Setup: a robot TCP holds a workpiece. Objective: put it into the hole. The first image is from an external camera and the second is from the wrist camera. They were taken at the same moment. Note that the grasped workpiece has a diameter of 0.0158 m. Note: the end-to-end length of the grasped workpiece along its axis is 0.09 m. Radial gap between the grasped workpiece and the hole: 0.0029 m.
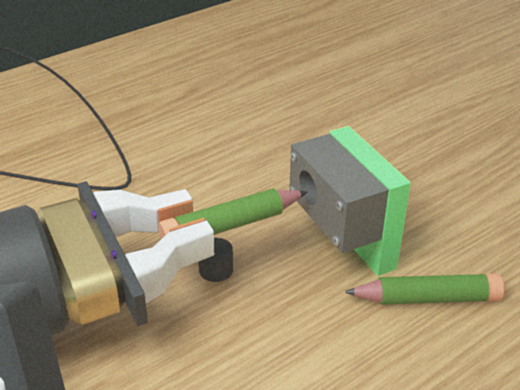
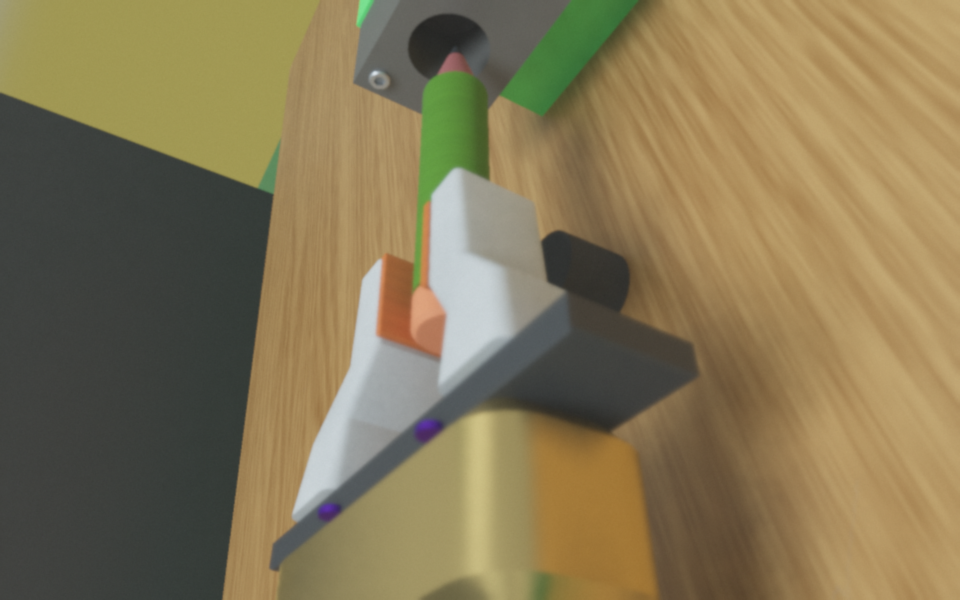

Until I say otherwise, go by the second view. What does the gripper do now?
Move the workpiece 2.1 mm to the far side. Then slide it straight in.
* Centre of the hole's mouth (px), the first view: [308, 187]
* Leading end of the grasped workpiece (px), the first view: [306, 192]
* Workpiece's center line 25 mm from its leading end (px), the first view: [268, 203]
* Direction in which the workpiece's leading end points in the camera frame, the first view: [0.90, -0.27, 0.35]
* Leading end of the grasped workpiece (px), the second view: [456, 49]
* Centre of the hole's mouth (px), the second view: [449, 50]
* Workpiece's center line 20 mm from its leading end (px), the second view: [455, 98]
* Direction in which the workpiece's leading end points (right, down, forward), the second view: [-0.01, -0.80, 0.61]
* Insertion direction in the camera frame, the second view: [-0.02, -0.80, 0.60]
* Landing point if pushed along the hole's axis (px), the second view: [456, 43]
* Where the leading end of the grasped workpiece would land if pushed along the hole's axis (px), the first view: [310, 191]
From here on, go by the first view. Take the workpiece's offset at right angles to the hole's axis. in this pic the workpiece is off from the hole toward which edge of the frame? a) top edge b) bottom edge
b
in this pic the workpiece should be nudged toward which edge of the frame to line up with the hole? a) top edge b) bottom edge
a
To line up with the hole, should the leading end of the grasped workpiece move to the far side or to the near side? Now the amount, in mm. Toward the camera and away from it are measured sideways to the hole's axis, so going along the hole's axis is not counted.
1.7 mm to the far side
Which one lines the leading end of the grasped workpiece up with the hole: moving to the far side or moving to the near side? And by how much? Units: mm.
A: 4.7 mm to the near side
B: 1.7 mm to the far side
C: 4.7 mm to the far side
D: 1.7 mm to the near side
B
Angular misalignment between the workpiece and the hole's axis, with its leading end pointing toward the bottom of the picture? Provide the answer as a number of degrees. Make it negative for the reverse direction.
0
